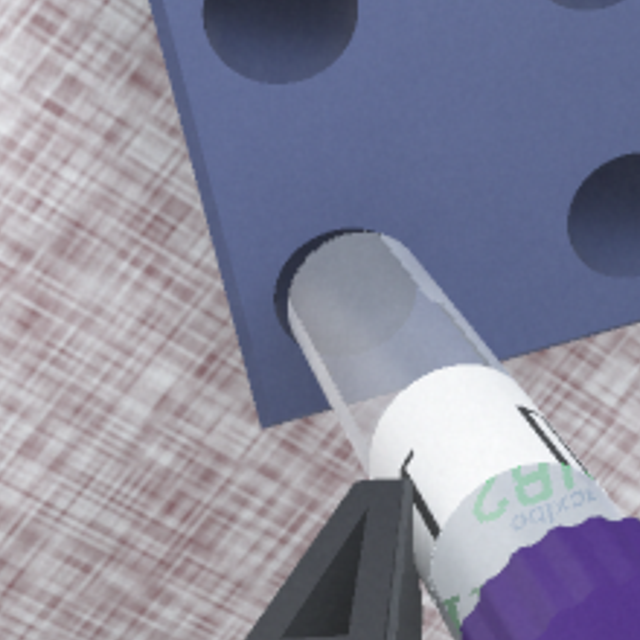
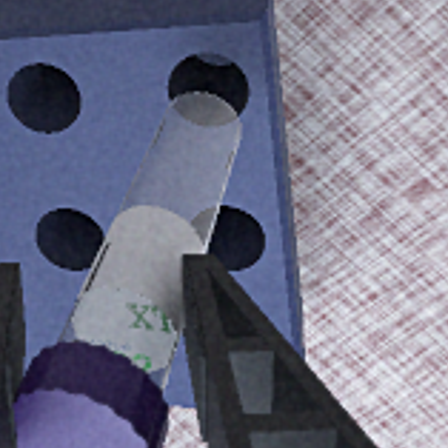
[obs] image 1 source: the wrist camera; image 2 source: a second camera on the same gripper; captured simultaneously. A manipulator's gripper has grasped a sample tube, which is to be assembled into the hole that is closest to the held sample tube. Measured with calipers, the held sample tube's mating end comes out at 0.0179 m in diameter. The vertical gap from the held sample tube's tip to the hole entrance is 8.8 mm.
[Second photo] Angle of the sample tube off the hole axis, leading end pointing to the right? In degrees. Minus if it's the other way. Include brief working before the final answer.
Leading end at (203, 123)
50 mm back along its center line: (144, 275)
If it were straight, that would be at (177, 257)
The difference has a component of 28.9 px to the left
At about 5.8 px/mm, that's 28.9 / 5.8 = 5.0 mm
Its rear end leans asin(5.0 / 50) = 6° that way, so its leading end points to the right
Answer: 6
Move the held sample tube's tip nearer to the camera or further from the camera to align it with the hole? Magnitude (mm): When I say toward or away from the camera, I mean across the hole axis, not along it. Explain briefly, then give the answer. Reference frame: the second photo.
The second photo: leading end at (203, 123), hole at (208, 90)
The first photo: leading end at (355, 296), hole at (346, 293)
Let g be the gap along the axis, d the offset away from the second photo's camera, and s the offset to the right in the second photo
s ≈ 0.3 mm
In the second photo it looks 7.7 mm out along the axis: 0.43 g + 0.9 d = 7.7
In the first photo it looks 0.7 mm out along the axis: 0.49 g - 0.83 d - 0.27 s = 0.7
Solving: g = 8.9 mm, d = 4.3 mm
Answer: 4.3 mm nearer
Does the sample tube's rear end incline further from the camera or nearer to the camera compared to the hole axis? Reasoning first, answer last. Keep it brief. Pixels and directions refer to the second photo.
If it were straight, the sample tube would be seen about 28° from end-on
It's seen about 35° from end-on
Its rear end leans 35 - 28 = 7° further from the camera, so its leading end points nearer to the camera
Answer: Further
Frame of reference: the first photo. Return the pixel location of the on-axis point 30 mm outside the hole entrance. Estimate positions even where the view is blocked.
(379, 418)
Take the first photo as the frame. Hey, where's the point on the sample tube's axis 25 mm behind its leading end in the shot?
(409, 378)
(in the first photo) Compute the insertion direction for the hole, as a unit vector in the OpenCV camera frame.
[-0.25, -0.30, 0.92]
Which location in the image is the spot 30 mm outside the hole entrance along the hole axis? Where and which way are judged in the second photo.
(195, 153)
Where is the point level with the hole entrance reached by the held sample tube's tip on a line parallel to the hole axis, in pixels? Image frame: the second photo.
(206, 106)
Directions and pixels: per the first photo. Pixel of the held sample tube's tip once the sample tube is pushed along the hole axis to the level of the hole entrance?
(346, 264)
